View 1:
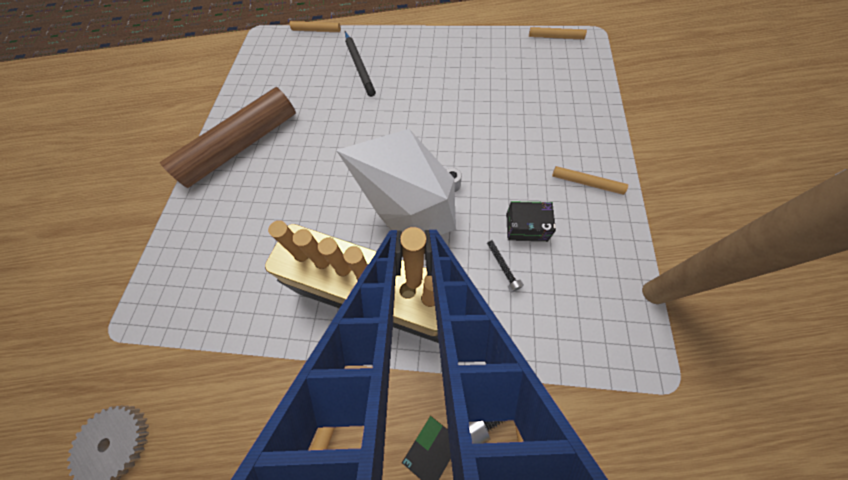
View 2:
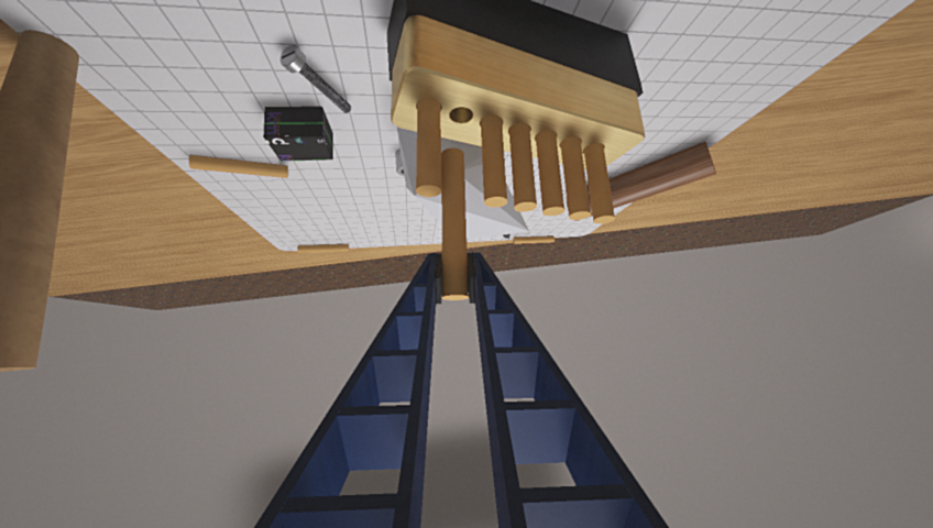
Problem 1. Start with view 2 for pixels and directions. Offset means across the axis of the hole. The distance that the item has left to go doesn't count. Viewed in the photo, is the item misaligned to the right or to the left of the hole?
Left

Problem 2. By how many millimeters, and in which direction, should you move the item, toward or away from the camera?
1 mm toward the camera

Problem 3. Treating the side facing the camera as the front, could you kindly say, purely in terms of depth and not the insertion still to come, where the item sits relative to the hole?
Behind it

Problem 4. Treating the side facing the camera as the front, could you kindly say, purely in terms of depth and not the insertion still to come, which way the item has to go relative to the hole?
Toward the front
